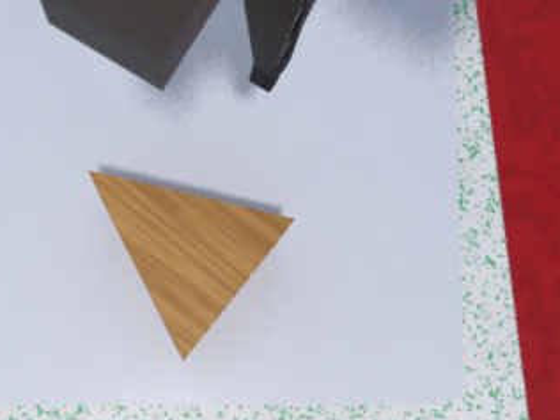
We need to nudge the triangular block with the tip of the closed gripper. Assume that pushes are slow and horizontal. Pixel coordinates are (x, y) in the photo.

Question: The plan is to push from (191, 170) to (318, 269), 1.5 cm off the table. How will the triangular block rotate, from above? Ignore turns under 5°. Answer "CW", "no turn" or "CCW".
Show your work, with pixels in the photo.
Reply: In the photo, it goes mostly right.
The center of mass is at (188, 260).
The push's line passes above the center of mass.
Pushing right, above the center of mass, turns it clockwise.
Answer: CW
